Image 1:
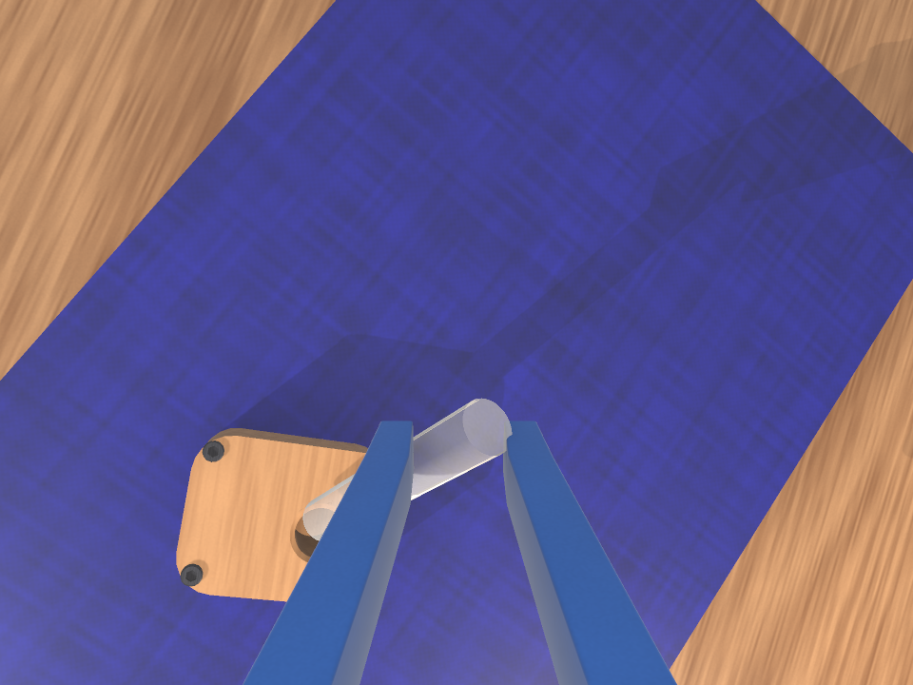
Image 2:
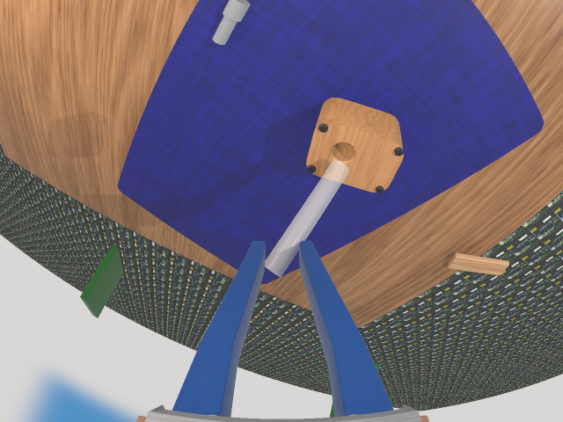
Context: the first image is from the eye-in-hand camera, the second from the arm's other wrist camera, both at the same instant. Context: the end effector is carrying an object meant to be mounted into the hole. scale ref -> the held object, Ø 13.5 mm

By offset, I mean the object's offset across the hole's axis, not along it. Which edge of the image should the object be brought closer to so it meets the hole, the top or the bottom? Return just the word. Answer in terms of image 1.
bottom
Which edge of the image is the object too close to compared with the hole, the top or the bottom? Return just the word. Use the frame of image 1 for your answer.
top
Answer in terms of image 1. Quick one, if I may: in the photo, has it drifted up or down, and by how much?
Up, 5.6 mm
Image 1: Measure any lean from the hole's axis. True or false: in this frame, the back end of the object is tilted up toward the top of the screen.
True
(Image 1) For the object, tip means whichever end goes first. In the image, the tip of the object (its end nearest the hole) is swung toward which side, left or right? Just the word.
left
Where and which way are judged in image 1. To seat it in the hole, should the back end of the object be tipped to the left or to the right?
left
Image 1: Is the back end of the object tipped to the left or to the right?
right
